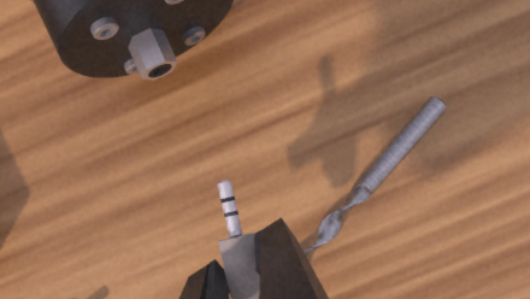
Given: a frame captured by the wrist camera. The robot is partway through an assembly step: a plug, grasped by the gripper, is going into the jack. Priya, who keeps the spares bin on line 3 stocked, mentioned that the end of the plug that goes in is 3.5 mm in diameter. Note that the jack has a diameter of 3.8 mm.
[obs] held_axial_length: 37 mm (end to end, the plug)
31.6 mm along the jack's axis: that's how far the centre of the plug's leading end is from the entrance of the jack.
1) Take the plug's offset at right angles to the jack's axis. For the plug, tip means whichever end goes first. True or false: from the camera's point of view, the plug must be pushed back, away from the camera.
True
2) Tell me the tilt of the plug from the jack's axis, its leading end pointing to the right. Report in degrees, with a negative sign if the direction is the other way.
12
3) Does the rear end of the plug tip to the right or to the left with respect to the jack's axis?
left
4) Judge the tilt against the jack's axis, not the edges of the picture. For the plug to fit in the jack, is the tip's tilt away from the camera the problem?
No
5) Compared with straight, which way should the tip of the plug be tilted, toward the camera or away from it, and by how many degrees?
Away from the camera, 4°
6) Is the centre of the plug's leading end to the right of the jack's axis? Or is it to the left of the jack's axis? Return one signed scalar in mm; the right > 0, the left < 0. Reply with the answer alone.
3.1
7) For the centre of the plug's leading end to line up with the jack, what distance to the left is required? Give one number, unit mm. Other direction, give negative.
3.1
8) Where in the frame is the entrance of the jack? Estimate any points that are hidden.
x=160, y=70
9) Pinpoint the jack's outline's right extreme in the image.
x=167, y=67
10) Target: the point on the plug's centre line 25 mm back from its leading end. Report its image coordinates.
x=245, y=279
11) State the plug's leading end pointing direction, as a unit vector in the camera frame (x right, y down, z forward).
[-0.22, -0.97, -0.14]
